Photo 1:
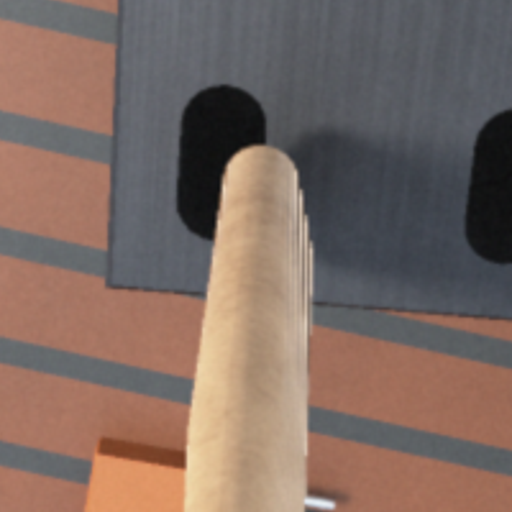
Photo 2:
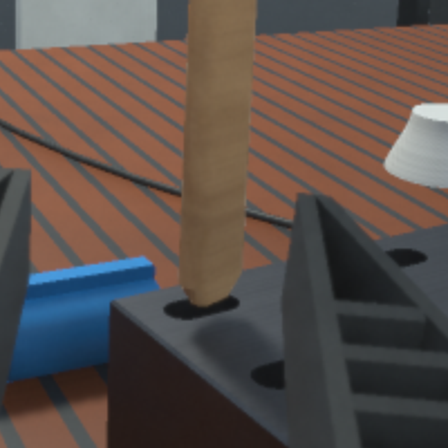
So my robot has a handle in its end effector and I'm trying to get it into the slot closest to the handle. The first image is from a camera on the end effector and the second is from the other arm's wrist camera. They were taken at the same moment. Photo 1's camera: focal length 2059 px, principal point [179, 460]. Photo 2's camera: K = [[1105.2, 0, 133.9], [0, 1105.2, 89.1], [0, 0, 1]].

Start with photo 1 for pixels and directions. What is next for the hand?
Roll the handle 16 degrees clockwise, as seen from its back end. Shift the handle 5 mm left and 2 mm towards the camera. Then push it straight in.
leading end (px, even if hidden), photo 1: [270, 202]
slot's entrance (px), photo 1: [220, 164]
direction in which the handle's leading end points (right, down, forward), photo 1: [0.07, -0.47, 0.88]
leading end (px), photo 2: [209, 297]
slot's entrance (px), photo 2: [201, 306]
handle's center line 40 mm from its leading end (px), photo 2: [219, 75]
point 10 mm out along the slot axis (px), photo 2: [204, 254]
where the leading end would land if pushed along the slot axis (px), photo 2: [208, 318]
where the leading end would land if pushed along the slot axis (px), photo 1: [271, 186]
